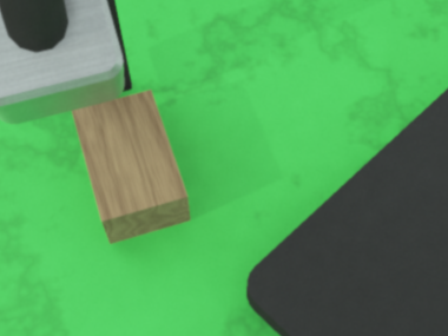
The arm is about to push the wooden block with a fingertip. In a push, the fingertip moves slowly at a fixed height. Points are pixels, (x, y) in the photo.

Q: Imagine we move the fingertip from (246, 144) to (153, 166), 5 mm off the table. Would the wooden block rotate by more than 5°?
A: No.
